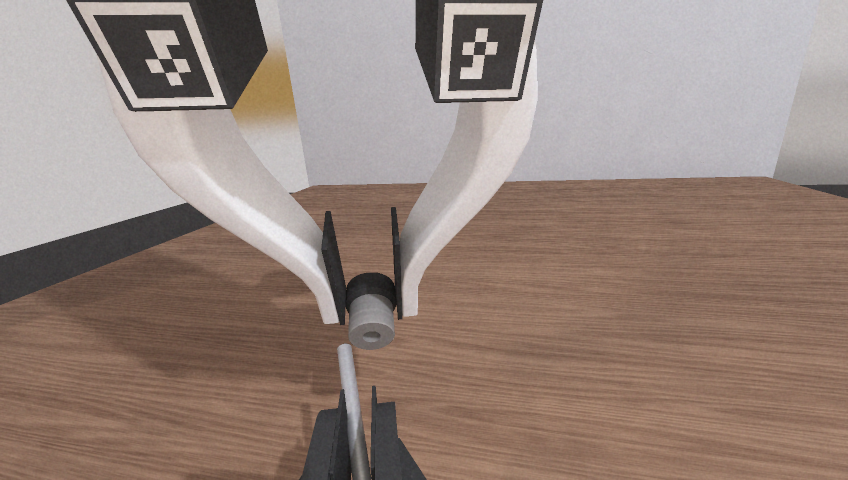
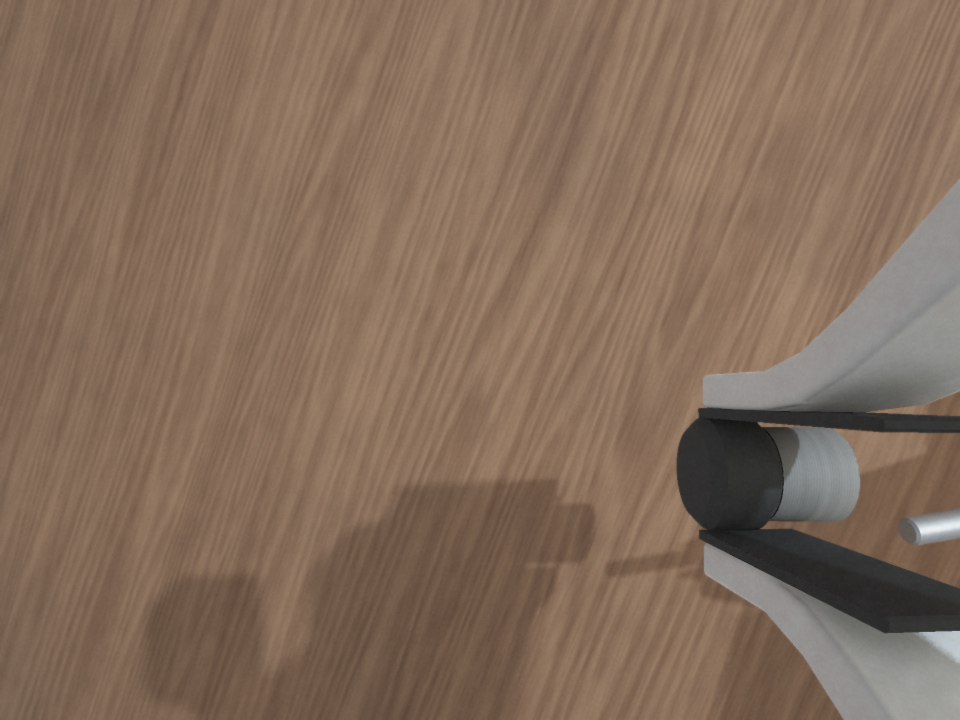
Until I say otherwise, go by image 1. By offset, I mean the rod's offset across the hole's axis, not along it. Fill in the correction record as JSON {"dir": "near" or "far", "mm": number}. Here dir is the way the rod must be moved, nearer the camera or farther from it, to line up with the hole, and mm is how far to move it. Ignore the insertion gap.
{"dir": "far", "mm": 6}
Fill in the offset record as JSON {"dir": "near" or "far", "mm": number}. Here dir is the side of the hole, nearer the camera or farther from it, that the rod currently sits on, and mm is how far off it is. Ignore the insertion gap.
{"dir": "near", "mm": 6}
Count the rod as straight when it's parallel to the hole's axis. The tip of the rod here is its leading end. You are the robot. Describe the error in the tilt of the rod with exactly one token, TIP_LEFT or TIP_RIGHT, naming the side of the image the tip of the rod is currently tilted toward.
TIP_LEFT
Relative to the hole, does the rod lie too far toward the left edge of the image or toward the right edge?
It lies too far toward the left edge.
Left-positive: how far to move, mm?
-9 mm
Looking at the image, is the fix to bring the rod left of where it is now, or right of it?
The fix is to bring it right.
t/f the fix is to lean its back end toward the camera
true
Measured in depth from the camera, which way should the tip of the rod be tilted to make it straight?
Away from the camera
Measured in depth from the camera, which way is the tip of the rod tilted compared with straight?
Toward the camera
